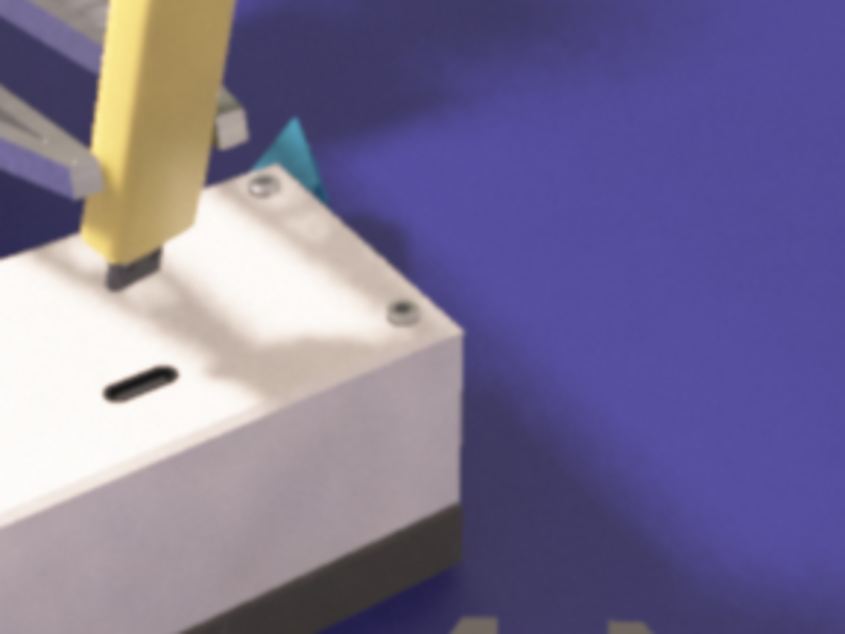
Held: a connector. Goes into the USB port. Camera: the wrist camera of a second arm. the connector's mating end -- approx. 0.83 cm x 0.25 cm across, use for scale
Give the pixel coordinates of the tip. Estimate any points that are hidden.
[132, 277]

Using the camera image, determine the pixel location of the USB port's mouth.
[140, 384]

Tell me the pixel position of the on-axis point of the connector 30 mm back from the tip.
[163, 72]

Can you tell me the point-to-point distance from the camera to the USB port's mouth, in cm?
25.1 cm

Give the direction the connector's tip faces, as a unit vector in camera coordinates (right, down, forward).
[-0.22, 0.76, 0.61]

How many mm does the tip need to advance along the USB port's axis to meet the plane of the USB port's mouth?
12.7 mm

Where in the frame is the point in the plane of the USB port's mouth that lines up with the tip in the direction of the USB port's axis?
[140, 360]

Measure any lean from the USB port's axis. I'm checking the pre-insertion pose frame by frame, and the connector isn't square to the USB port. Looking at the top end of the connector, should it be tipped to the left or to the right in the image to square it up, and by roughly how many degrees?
To the left, about 11°

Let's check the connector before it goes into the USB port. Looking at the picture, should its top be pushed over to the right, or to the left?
Left

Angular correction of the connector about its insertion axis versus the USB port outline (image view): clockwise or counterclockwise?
clockwise

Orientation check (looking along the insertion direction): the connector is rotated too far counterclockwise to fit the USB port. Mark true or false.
True

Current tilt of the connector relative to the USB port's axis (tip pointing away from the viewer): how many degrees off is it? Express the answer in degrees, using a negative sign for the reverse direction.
4

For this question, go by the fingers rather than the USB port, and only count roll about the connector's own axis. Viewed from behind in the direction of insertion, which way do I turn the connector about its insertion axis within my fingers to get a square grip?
Clockwise

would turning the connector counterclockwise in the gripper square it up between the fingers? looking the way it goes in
no

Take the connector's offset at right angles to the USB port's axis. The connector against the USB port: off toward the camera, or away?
away

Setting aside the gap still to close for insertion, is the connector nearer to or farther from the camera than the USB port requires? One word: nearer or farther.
farther
